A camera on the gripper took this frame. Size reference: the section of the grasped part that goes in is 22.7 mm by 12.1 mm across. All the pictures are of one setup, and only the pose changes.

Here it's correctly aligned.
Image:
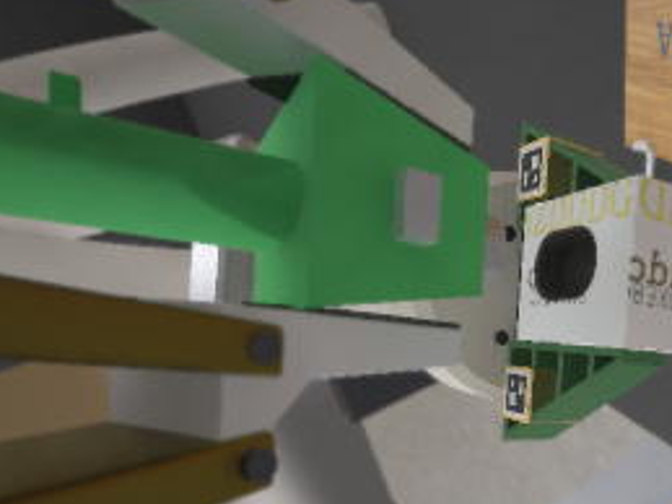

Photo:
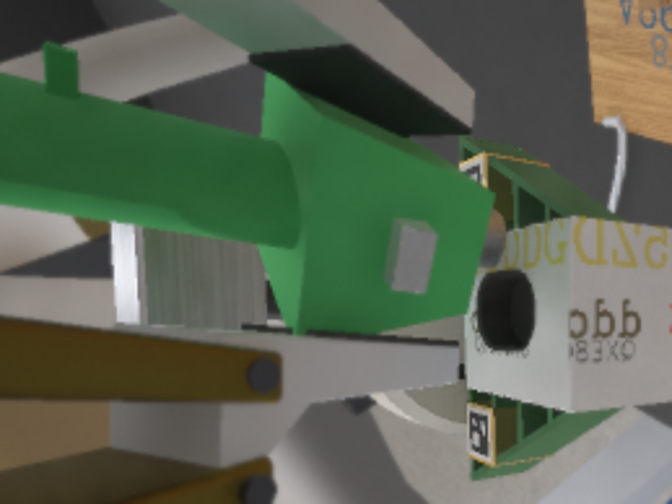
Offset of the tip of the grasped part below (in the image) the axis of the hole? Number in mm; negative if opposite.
-16.2
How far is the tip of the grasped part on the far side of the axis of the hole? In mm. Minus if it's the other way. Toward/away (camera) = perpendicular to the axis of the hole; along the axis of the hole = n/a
+7.6
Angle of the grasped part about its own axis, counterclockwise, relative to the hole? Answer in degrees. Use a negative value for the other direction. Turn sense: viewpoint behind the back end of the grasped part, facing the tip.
-23

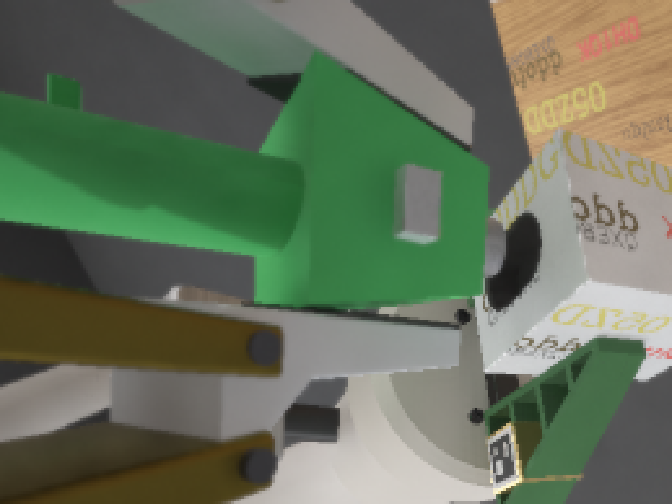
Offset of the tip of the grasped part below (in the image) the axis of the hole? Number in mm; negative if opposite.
-1.4
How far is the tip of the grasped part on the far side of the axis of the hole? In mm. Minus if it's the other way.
-2.0
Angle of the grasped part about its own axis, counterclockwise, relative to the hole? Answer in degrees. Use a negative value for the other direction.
-24

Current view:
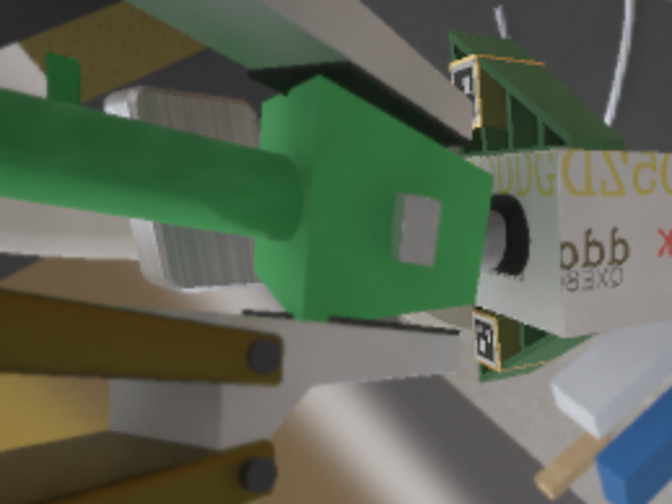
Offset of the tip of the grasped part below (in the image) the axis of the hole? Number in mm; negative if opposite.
+0.7
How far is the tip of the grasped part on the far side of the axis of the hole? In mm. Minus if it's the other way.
-1.8
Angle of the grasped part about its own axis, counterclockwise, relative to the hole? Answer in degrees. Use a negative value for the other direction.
-2

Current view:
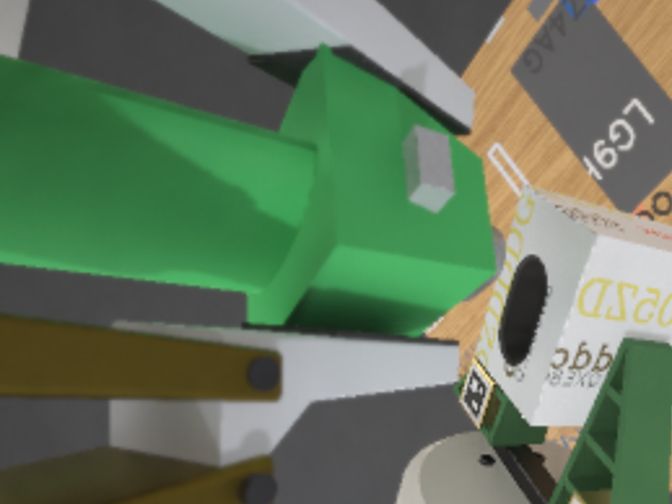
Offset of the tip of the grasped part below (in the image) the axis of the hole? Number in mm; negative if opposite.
-8.8
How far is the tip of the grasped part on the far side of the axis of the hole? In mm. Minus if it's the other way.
-3.5
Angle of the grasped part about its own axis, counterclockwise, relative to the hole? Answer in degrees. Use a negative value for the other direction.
-43

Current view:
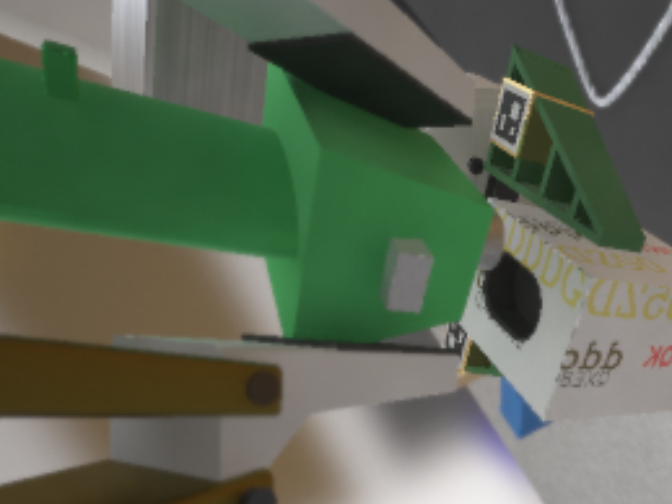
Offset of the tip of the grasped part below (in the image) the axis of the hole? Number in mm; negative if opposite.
-13.3
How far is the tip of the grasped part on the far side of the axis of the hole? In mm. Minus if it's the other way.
-4.2
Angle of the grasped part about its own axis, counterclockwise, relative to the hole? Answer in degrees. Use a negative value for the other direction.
-4
